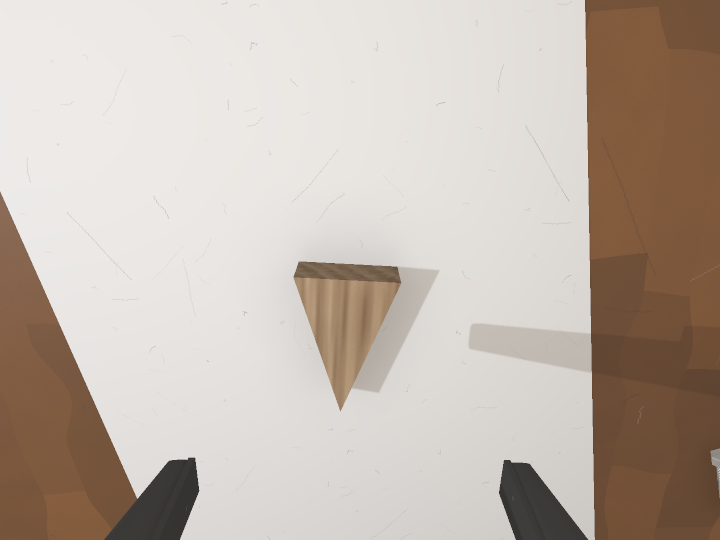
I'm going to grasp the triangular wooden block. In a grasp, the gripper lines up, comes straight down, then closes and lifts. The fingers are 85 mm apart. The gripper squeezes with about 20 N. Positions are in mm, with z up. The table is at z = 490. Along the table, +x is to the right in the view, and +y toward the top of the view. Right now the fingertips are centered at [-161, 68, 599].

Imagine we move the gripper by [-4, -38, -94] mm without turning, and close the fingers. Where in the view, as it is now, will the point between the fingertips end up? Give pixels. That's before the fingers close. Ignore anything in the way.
[345, 393]

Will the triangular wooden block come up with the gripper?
Yes

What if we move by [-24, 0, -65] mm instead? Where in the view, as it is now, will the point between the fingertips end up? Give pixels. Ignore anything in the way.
[292, 356]

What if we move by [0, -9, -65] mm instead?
[351, 373]

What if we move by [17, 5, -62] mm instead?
[392, 349]

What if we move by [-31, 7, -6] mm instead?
[242, 442]

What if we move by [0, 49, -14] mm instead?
[349, 293]
